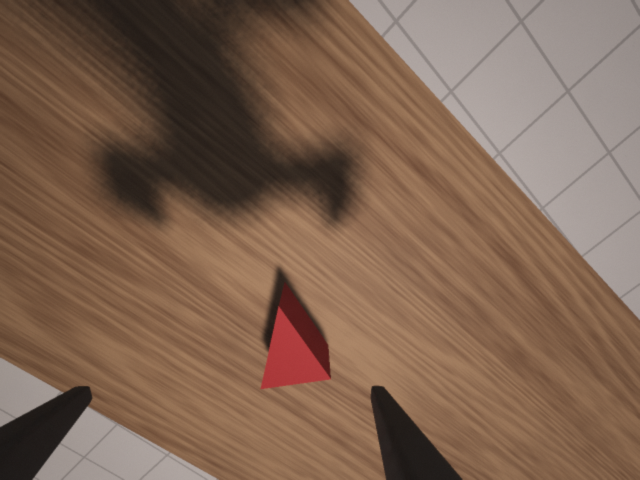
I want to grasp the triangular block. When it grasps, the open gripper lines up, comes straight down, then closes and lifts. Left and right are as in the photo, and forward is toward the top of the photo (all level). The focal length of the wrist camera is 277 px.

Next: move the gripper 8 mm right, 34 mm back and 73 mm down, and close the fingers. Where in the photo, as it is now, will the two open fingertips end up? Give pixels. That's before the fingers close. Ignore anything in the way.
[210, 341] and [357, 341]

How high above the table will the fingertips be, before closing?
15 mm

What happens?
It's held firmly, and lifts cleanly.
